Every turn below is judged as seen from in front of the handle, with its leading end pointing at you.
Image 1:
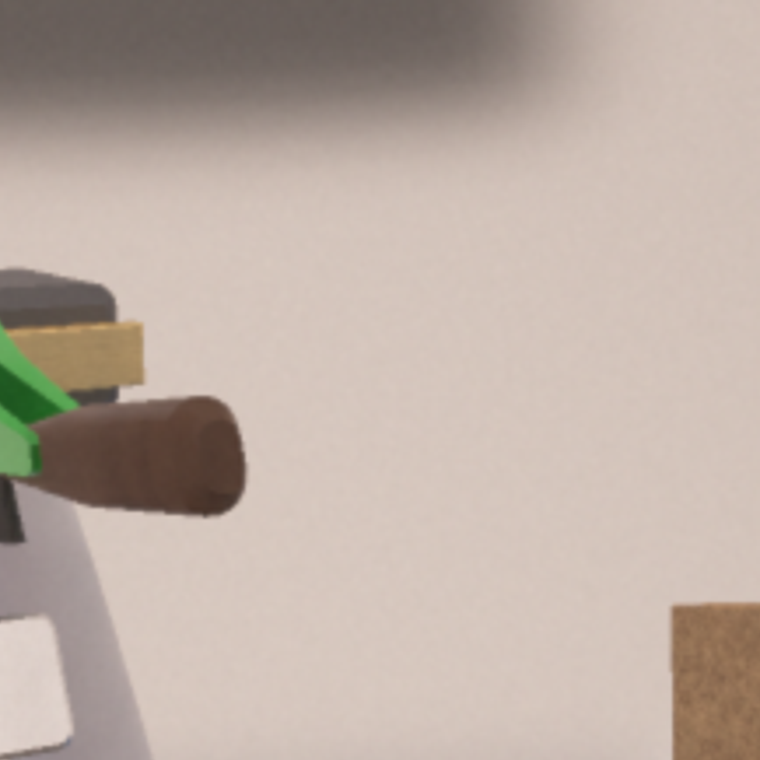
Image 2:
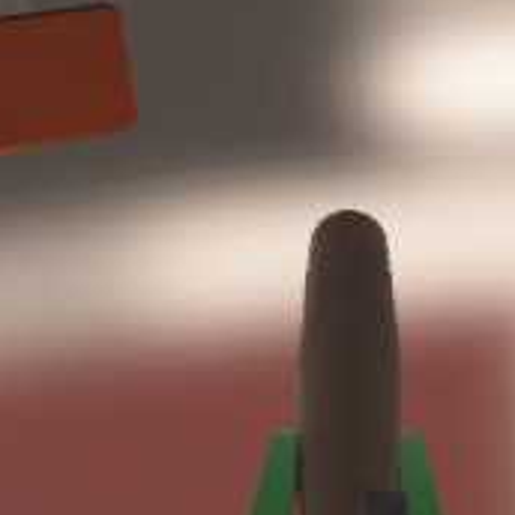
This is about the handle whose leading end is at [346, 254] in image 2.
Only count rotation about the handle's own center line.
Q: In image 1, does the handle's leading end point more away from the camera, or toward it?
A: toward
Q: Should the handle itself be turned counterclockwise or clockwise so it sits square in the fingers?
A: clockwise
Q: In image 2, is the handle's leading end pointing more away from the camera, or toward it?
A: away
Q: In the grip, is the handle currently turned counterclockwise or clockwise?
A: counterclockwise
